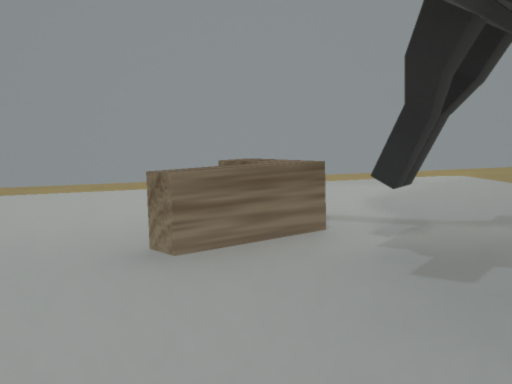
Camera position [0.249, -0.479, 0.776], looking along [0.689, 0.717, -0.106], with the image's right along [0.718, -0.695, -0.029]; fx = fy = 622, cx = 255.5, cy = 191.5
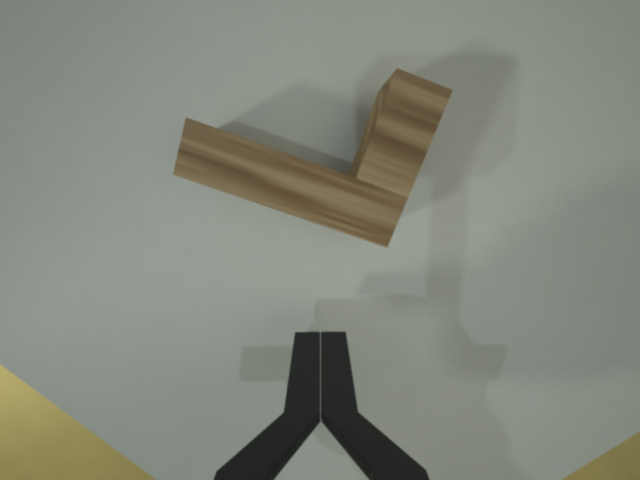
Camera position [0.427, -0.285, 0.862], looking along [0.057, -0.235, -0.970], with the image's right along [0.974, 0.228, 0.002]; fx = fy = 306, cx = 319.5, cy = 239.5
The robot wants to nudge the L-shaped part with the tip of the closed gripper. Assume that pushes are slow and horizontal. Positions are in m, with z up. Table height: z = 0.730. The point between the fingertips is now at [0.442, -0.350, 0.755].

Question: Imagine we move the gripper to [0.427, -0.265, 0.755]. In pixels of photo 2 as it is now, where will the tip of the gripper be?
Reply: [335, 101]

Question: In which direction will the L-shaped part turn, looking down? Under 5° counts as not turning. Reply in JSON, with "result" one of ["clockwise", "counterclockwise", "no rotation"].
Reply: {"result": "counterclockwise"}

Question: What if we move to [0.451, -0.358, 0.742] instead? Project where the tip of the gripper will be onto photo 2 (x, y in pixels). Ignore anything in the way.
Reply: [335, 341]

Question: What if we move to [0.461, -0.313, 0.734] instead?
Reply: [382, 246]

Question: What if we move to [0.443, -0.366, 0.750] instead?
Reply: [314, 363]
